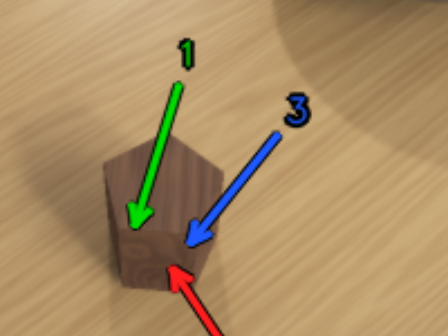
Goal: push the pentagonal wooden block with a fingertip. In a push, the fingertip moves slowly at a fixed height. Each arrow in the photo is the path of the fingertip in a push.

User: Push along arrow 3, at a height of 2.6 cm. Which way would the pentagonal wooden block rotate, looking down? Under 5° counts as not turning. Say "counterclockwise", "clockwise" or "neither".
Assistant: clockwise
